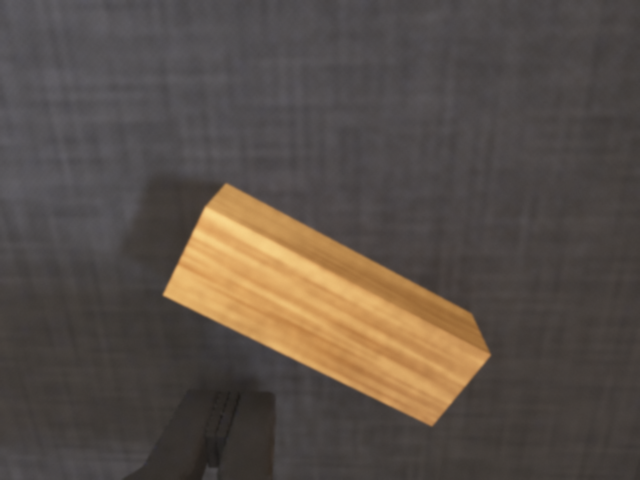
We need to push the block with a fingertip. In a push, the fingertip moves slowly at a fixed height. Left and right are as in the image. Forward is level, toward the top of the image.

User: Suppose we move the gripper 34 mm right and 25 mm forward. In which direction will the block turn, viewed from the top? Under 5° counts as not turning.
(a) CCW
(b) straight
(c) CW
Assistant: a

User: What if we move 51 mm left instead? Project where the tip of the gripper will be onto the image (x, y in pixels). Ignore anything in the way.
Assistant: (39, 399)
